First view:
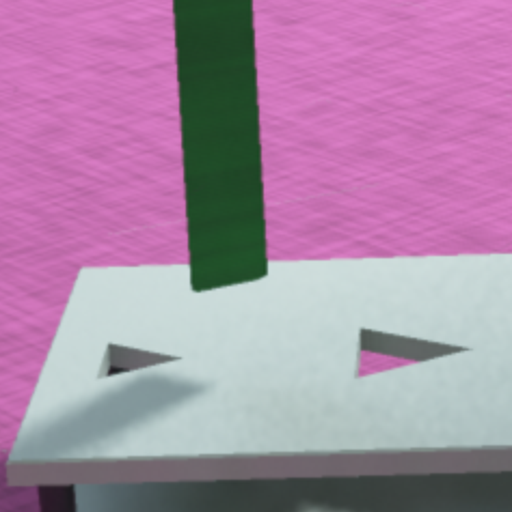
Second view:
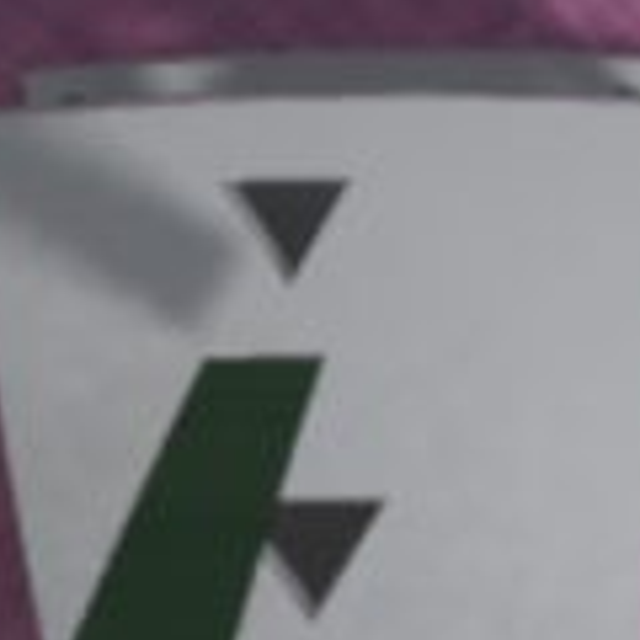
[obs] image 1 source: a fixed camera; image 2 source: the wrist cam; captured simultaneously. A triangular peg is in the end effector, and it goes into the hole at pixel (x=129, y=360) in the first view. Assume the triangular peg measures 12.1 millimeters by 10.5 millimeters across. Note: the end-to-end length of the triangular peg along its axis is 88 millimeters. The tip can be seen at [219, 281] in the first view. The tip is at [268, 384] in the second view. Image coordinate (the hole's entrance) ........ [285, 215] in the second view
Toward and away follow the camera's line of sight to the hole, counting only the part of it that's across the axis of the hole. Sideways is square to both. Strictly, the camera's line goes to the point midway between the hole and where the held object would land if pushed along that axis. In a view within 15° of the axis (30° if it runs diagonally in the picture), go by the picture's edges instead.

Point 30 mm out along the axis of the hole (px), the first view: [113, 164]
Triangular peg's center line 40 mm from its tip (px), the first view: [203, 11]
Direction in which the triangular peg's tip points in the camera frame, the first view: [0.04, 0.97, 0.25]
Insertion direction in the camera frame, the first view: [0.05, 0.95, 0.29]
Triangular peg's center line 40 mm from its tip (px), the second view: [189, 596]
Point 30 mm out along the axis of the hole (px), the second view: [214, 321]
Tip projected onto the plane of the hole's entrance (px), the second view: [291, 340]
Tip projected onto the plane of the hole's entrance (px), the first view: [225, 357]
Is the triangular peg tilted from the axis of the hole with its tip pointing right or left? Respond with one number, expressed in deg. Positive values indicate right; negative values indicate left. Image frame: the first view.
-1
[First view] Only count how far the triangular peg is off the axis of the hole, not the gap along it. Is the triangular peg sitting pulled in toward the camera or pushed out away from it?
Pulled in toward the camera, 1.9 mm.
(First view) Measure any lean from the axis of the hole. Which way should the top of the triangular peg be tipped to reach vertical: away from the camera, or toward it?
toward
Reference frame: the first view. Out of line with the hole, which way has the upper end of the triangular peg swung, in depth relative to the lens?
Away from the lens
